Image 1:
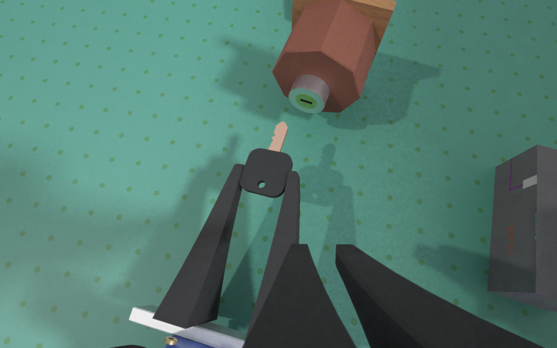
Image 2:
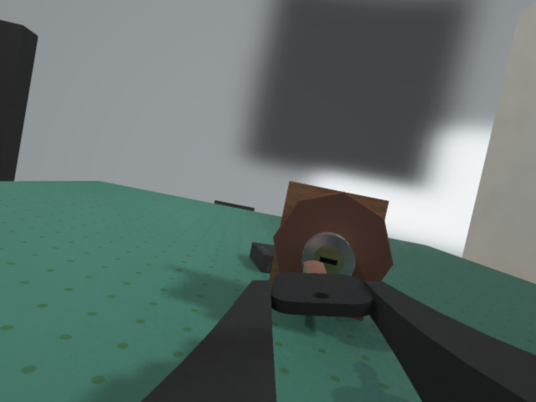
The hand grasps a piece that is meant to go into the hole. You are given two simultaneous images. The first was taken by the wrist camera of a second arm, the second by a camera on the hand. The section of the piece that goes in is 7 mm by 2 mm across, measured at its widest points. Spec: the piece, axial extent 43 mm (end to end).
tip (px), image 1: (283, 122)
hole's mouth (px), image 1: (306, 101)
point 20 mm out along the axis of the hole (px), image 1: (294, 129)
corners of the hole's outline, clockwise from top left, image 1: (300, 98), (312, 102), (312, 104), (300, 100)
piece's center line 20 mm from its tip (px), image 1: (272, 154)
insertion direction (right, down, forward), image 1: [0.36, -0.87, 0.33]
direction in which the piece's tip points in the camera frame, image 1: [0.30, -0.90, 0.32]
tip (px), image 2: (312, 263)
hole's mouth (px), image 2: (328, 261)
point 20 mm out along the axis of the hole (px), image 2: (331, 272)
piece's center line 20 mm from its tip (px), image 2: (315, 279)
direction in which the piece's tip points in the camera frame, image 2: [0.08, -0.05, 1.00]
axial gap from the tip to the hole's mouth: 19 mm
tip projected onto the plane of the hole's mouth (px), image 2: (312, 253)
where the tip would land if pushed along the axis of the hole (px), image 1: (295, 96)
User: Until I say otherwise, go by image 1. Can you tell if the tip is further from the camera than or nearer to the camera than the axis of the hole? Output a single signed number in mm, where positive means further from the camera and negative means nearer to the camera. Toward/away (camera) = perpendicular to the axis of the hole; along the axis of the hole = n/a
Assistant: 0
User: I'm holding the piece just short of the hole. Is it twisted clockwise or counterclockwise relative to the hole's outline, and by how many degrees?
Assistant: Counterclockwise, 11 degrees.
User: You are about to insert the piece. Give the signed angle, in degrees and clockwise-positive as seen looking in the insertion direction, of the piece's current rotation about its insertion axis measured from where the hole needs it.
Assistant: -11°
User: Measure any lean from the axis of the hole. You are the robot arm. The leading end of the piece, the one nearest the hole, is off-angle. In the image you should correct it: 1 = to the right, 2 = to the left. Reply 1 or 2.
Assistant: 1
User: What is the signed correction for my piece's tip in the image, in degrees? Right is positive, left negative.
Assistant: 4°
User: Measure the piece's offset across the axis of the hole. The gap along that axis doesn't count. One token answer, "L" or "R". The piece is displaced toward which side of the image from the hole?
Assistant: L
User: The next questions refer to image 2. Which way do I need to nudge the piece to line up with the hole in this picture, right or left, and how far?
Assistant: Right, 6 mm
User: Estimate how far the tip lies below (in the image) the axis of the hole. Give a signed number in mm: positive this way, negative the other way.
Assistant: -3
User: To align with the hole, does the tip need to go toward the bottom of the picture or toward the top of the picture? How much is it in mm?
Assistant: down, 3 mm
